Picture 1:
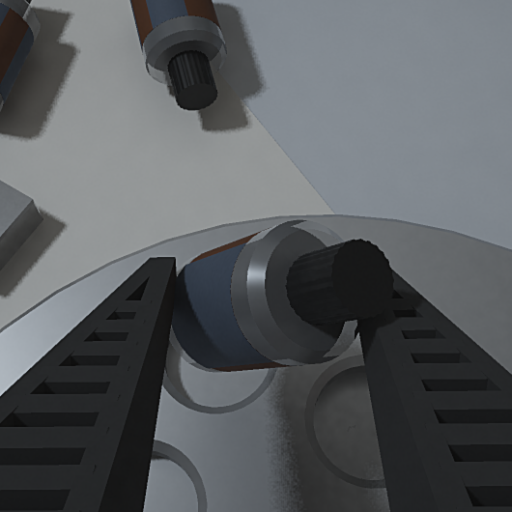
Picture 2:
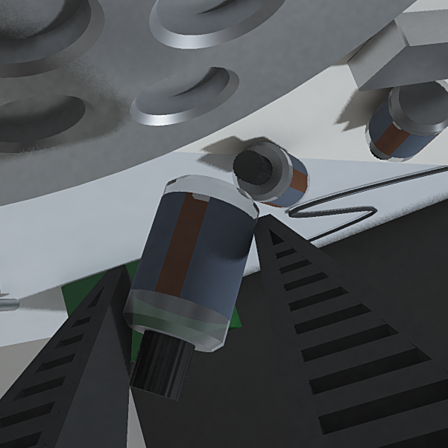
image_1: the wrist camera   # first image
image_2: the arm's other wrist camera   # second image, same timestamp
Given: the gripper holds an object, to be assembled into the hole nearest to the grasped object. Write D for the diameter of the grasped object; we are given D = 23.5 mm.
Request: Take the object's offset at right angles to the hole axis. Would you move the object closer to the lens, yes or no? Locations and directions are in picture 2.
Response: No
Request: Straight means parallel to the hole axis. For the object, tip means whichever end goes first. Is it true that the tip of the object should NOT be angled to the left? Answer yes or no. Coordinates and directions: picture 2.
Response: no
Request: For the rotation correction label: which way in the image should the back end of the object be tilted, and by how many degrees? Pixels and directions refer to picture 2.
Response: Right, 33°
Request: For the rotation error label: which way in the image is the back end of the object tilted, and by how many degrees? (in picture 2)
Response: Left, 33°
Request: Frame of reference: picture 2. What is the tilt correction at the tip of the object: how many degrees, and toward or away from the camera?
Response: 10° toward the camera
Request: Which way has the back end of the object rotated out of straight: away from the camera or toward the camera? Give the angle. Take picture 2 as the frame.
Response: Toward the camera, 10°
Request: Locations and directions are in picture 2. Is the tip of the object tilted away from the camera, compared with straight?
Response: Yes
